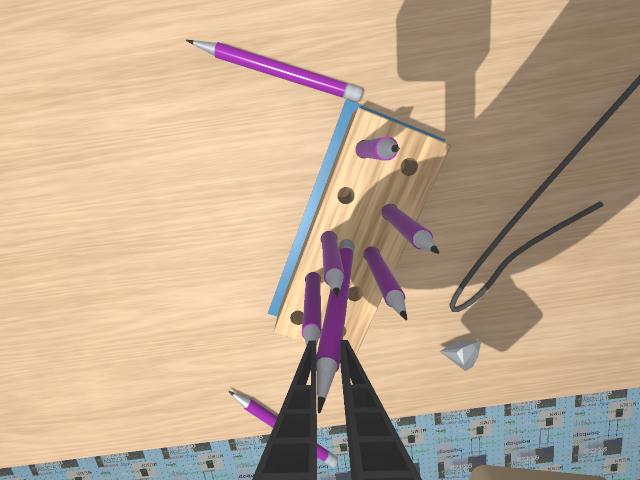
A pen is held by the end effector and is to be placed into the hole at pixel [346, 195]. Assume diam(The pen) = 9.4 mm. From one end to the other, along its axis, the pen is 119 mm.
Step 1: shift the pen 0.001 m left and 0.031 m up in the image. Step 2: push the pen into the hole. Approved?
No. Swing the pen's tail end 9° right and 12° up in the image, pivoting on its leading end. Then make that move, and guide it straight in.
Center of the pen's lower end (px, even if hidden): (347, 245)
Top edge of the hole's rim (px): (346, 186)
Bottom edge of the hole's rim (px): (345, 204)
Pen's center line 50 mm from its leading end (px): (339, 290)
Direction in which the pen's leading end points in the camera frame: [0.15, -0.45, 0.88]
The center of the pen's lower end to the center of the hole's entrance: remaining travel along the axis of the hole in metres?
Hard to tell from nearly end-on: roughly 0.000 to 0.008 m. A side view would help.
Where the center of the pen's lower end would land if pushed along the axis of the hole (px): (346, 244)
